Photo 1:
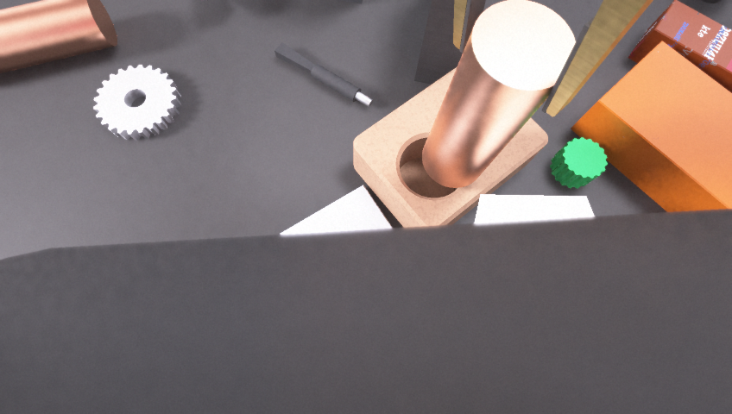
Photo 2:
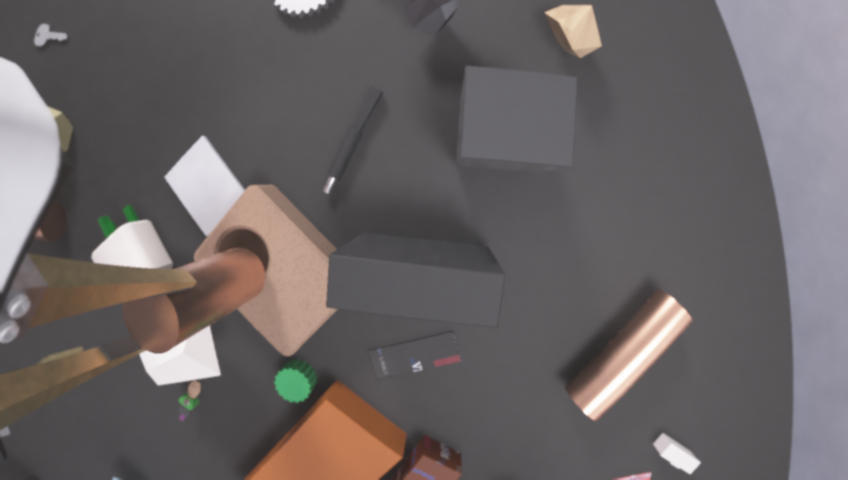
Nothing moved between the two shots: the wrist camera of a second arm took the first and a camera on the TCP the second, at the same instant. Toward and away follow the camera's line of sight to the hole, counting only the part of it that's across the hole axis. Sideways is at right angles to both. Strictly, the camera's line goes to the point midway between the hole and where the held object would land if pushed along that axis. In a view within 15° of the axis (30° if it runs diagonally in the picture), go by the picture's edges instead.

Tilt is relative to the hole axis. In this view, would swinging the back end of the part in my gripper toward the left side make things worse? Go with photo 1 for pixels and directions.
No
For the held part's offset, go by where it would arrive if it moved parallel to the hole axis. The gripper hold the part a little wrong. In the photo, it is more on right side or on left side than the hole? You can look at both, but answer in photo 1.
Right side
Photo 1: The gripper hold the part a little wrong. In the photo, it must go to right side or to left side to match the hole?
Left side
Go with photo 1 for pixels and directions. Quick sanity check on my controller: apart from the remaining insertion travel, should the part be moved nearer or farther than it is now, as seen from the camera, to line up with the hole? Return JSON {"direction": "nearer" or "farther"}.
{"direction": "nearer"}
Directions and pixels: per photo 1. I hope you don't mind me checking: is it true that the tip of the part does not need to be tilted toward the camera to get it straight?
No
